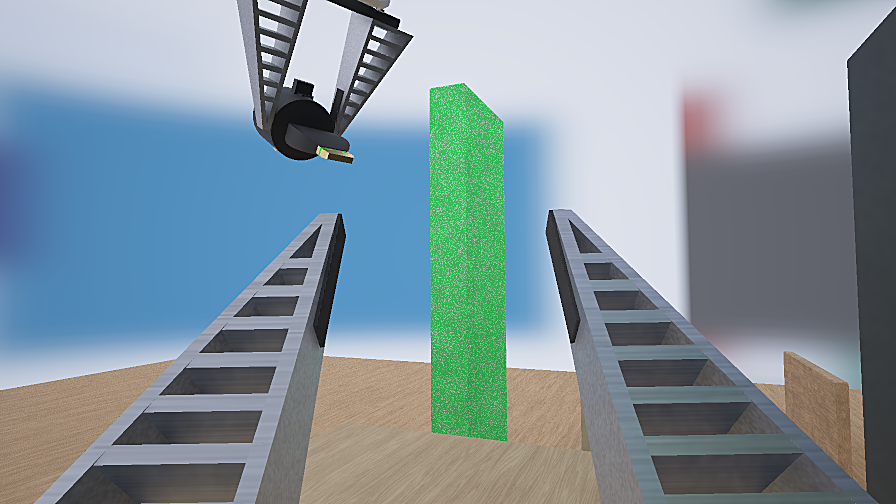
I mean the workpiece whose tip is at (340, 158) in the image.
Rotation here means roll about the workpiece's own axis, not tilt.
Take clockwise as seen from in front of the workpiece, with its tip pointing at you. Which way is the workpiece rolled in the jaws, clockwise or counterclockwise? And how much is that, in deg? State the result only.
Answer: 1 deg clockwise
